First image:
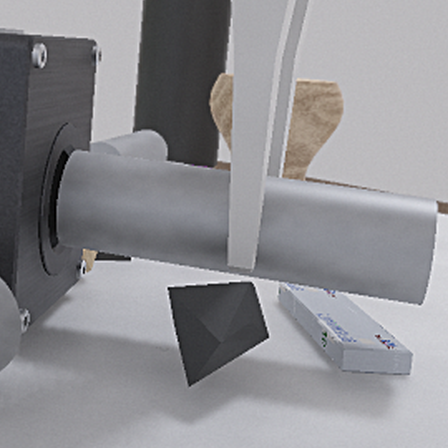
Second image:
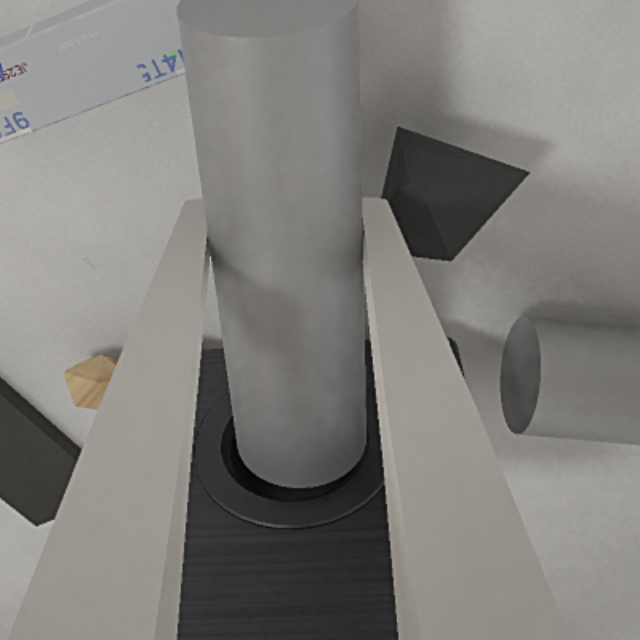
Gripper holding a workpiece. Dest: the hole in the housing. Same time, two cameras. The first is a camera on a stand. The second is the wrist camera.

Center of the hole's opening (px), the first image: x=64, y=199
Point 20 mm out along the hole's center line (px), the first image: x=127, y=207
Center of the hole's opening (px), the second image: x=294, y=440
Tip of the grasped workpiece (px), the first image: x=71, y=197
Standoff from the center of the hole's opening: 2.5 mm
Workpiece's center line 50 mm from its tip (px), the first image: x=234, y=222
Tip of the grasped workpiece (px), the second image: x=301, y=436
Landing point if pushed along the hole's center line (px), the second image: x=302, y=443

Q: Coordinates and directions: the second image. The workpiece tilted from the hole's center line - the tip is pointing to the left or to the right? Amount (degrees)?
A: Left, 1°
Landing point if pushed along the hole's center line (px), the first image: x=63, y=196
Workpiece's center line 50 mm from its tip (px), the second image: x=287, y=261
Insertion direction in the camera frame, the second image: [0.11, 0.78, 0.61]
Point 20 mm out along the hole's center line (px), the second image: x=287, y=379

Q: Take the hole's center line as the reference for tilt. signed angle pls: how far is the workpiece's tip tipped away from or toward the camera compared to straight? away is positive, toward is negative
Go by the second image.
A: -2°

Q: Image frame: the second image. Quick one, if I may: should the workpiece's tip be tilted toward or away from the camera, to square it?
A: Away

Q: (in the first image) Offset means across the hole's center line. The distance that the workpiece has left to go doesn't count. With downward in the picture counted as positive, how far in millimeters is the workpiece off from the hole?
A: -0.8 mm

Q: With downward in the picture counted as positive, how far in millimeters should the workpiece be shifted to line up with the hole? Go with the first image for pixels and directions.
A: +0.8 mm

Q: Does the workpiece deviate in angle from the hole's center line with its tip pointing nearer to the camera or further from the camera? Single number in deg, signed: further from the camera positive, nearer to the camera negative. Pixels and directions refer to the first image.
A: 1

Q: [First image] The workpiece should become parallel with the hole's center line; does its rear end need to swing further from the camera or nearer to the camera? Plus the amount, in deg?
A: Further, 1°
